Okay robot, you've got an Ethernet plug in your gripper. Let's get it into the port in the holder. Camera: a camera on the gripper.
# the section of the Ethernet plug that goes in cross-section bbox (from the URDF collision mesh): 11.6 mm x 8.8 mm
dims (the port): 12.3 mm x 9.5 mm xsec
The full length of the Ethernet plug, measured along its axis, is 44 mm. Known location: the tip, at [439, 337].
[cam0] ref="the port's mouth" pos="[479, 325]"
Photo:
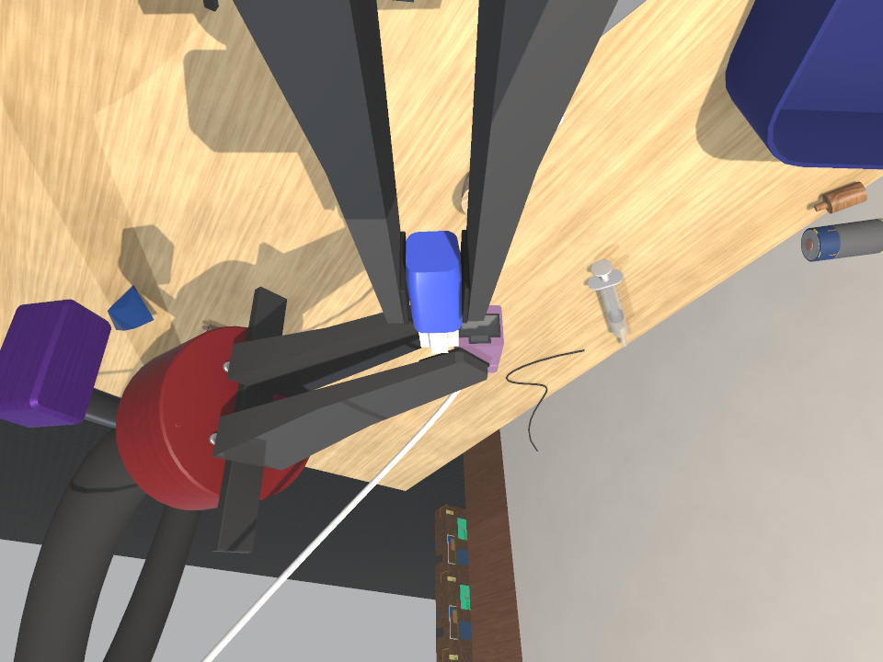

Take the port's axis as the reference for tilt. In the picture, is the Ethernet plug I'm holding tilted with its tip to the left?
No
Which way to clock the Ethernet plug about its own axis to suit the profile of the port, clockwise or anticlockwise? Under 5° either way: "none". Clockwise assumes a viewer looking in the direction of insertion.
none
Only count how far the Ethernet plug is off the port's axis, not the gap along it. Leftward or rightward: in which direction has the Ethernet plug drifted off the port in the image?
Leftward
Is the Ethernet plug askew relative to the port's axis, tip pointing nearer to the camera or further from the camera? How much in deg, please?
2° nearer
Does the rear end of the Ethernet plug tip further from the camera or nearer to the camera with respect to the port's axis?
further
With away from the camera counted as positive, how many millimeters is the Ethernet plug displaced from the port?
-8.0 mm
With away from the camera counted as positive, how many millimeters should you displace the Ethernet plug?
8.0 mm
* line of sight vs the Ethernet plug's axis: 28°
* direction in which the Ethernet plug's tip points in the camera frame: [0.04, 0.48, 0.88]
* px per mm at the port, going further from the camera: 2.7
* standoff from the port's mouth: 5.1 mm
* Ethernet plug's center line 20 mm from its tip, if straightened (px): [439, 306]
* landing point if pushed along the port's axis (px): [439, 344]
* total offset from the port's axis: 14.7 mm
